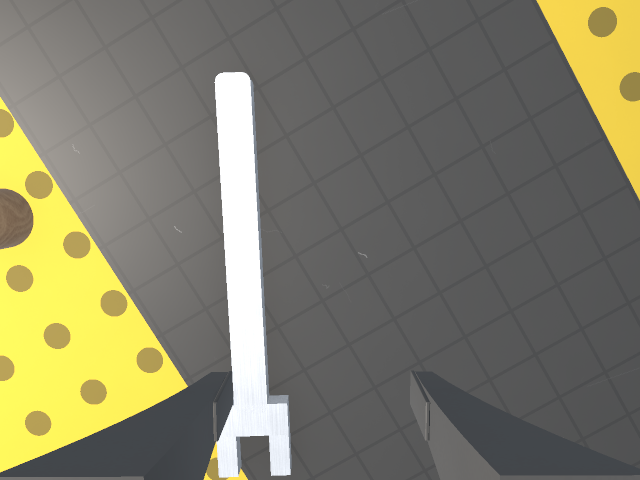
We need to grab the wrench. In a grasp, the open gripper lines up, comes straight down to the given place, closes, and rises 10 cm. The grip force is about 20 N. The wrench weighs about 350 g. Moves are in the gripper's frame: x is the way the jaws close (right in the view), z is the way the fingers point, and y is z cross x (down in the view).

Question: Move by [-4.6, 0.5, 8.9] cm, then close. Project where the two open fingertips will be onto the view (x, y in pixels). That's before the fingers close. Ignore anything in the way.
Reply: [174, 324] and [287, 324]

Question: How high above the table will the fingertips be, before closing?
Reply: 1.4 cm

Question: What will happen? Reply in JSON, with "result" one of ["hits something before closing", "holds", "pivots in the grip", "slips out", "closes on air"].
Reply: {"result": "closes on air"}

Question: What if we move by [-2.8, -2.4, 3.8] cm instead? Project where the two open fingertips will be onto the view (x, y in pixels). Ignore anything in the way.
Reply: [180, 290] and [324, 290]

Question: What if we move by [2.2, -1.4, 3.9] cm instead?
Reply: [303, 314] and [445, 314]

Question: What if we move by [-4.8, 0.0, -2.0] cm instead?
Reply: [53, 417] and [255, 416]

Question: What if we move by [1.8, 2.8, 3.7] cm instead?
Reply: [294, 414] and [435, 414]

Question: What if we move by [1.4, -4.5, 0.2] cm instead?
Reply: [273, 250] and [453, 249]

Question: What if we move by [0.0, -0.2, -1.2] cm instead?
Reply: [225, 397] and [417, 396]
